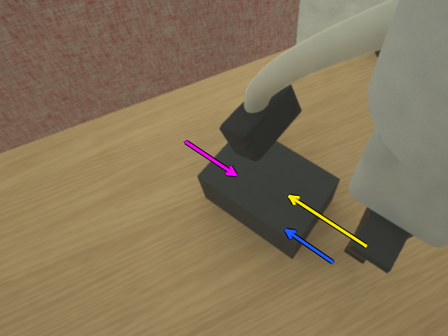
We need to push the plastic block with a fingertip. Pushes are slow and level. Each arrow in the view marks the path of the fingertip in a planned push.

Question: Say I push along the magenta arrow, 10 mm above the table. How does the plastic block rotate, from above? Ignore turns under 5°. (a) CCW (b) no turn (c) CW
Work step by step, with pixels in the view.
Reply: The push goes from [186, 142] to [235, 174].
In the view, it goes mostly right.
The center of mass is at [268, 189]. Projected to the push's height, it's at [268, 194].
The push's line passes through the center of mass.
Pushing right, through the center of mass, slides it with almost no turn.
Answer: b
